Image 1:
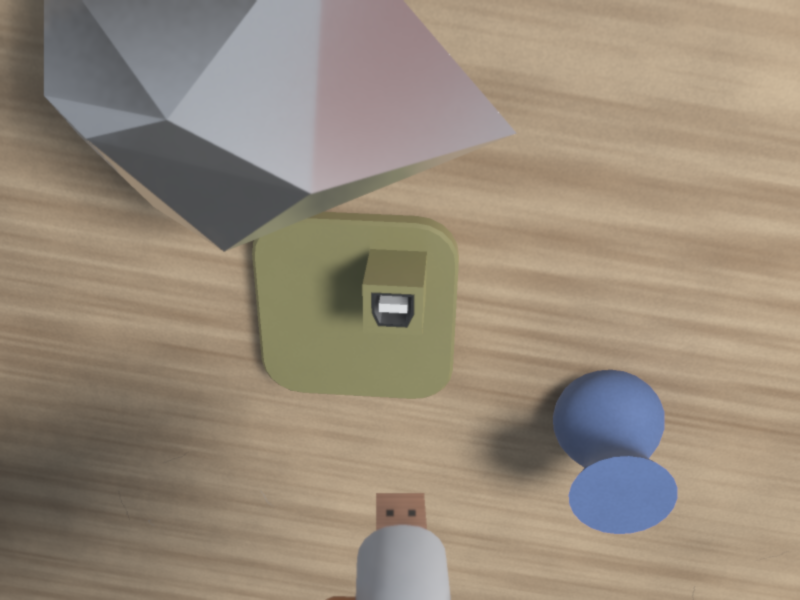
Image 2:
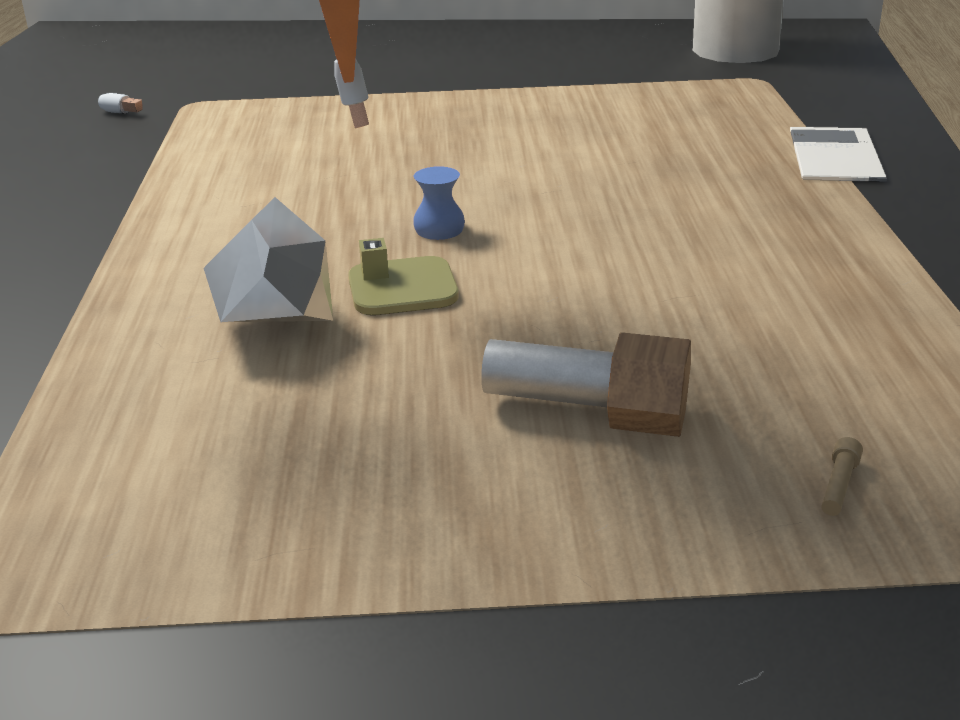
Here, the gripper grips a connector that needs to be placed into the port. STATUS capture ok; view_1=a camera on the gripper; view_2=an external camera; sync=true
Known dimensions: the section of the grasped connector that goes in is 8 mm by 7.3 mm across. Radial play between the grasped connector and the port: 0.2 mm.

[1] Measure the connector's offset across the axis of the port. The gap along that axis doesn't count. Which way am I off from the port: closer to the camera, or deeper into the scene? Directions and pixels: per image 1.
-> Closer to the camera.
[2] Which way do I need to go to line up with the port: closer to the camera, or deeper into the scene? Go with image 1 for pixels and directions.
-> Deeper into the scene.
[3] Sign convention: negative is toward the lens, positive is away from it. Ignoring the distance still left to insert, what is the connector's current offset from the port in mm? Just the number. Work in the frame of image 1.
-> -1
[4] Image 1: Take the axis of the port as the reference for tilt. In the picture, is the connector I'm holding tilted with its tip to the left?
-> Yes
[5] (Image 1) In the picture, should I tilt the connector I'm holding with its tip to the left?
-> No
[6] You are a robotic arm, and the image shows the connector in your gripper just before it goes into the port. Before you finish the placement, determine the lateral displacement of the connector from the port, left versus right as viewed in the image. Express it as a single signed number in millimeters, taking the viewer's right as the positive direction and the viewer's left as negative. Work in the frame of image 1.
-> +6 mm
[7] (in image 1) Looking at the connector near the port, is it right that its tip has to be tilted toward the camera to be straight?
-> Yes
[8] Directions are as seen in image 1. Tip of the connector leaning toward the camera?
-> No
